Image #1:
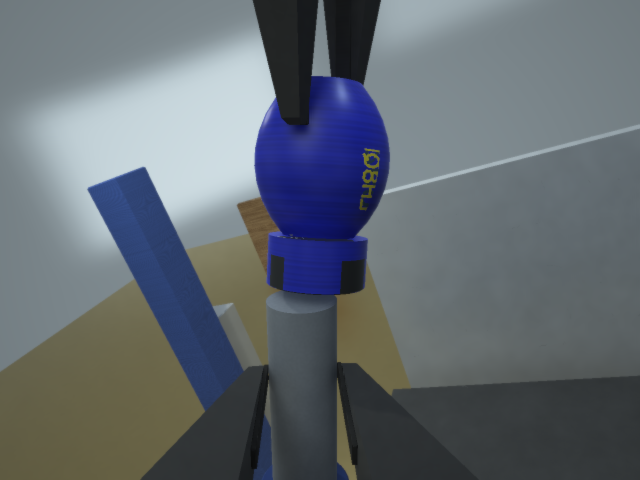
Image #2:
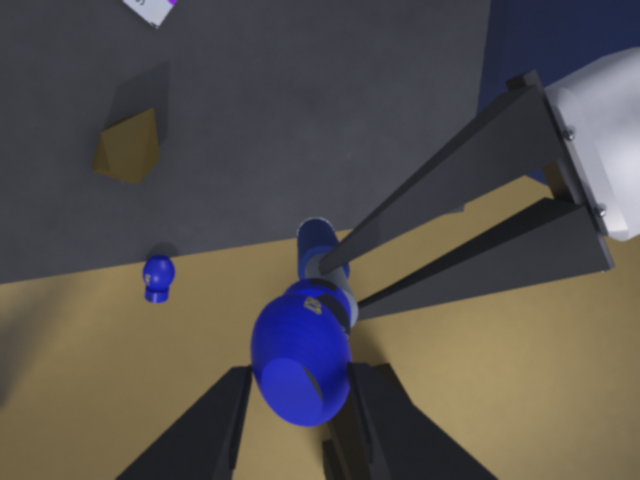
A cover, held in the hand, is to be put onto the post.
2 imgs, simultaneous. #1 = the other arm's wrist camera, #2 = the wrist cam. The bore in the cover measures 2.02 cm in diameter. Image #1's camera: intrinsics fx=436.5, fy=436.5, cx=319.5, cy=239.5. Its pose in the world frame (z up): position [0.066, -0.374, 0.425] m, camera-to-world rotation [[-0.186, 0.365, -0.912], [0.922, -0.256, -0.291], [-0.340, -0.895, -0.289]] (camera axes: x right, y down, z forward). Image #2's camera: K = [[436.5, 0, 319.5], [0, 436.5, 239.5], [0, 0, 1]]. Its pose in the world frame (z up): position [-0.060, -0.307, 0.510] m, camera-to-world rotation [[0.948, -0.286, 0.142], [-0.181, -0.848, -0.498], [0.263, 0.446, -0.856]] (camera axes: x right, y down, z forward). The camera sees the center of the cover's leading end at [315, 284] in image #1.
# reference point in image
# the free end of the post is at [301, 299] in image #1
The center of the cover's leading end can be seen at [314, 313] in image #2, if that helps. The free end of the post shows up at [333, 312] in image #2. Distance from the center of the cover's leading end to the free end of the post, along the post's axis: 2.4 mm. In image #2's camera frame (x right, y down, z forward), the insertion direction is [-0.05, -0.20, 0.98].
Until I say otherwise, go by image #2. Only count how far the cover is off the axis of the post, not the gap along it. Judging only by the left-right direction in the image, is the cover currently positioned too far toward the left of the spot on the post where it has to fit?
Yes
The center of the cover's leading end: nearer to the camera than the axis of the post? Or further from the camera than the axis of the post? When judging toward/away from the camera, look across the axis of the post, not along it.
nearer
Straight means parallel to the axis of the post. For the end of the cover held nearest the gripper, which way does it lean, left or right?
left
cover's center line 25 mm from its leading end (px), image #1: [320, 198]
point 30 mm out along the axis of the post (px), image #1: [299, 192]
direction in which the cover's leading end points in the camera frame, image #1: [-0.05, 0.99, 0.10]
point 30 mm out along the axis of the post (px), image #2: [340, 345]
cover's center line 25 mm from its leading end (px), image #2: [306, 340]
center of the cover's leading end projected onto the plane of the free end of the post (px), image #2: [314, 310]
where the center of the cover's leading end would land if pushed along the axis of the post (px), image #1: [315, 291]
